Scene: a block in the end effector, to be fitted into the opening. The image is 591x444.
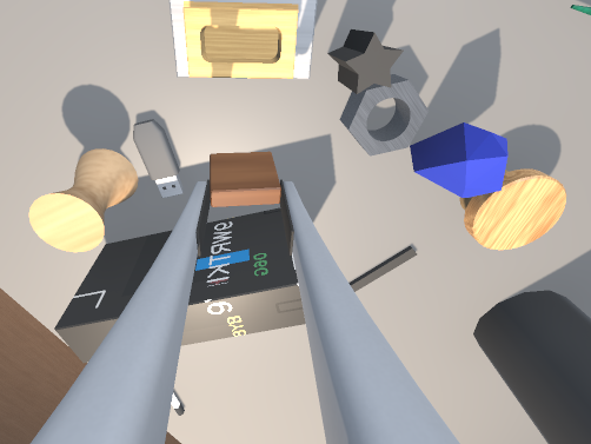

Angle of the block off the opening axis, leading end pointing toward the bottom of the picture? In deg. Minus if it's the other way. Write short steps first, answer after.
Leading end at (240,159)
20 mm back along its center line: (245,190)
If it were straight, that would be at (240,182)
The difference has a component of 9.0 px toward the bottom of the picture
At about 2.52 px/mm, that's 9.0 / 2.52 = 3.6 mm
Its rear end leans asin(3.6 / 20) = 10° that way, so its leading end points toward the top of the picture
Answer: -10
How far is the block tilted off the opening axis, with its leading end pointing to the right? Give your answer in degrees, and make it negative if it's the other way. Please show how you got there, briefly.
Leading end at (240,159)
20 mm back along its center line: (245,190)
If it were straight, that would be at (240,182)
The difference has a component of 4.5 px to the right
At about 2.84 px/mm, that's 4.5 / 2.84 = 1.6 mm
Its rear end leans asin(1.6 / 20) = 5° that way, so its leading end points to the left
Answer: -5
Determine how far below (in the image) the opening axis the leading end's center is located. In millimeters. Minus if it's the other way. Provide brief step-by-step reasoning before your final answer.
Leading end at (240,159), opening at (241,44)
Gap along the axis ≈ 8.7 mm
Pushed straight in, it lands at (241,151)
Its miss has a component of 106.3 px toward the bottom of the picture
Scale that way ≈ 2.61 px/mm
Offset = 106.3 / 2.61 = 40.7 mm
Answer: 40.7
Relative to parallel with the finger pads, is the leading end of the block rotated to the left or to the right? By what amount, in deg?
Left, 5°
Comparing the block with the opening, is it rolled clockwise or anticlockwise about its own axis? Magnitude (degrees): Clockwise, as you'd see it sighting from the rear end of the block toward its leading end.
0°
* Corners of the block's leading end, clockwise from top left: (210,153), (270,151), (269,165), (211,167)
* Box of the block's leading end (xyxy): [210, 151, 270, 167]
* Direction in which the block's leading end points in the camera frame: [-0.11, -0.66, 0.75]
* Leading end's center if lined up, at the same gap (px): (240,46)
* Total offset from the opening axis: 40.8 mm
